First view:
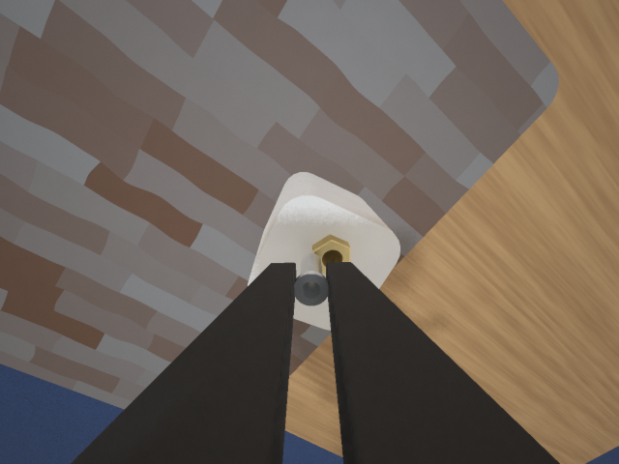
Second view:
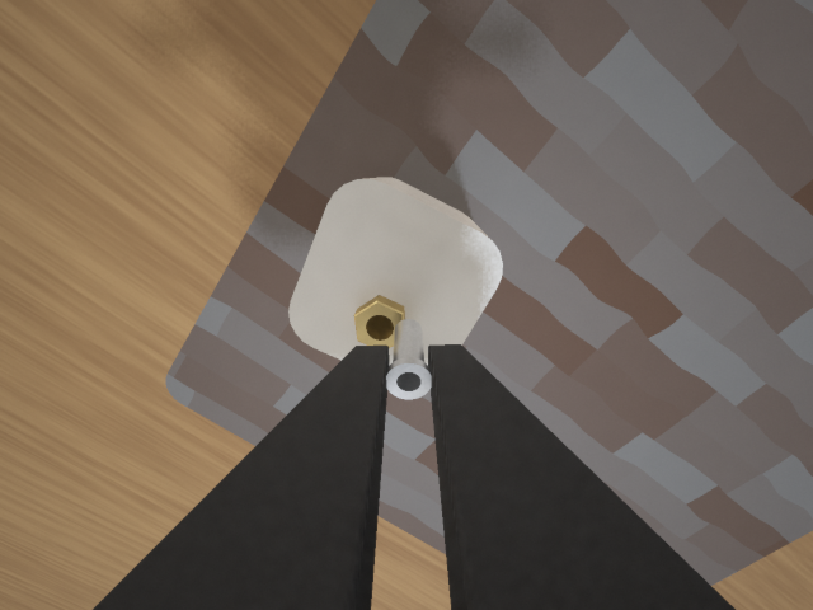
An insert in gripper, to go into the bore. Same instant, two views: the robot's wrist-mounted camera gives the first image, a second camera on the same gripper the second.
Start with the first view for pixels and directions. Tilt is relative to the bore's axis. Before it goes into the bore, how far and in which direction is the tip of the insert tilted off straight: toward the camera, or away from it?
7° away from the camera
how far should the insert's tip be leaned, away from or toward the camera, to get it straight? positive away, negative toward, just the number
-7°
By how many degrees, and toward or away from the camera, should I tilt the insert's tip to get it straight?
7 degrees, toward the camera.
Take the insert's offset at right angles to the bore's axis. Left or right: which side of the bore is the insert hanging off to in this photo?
left
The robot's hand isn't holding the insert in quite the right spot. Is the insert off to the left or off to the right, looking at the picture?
It's off to the left.
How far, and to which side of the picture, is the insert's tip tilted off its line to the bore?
2° to the right
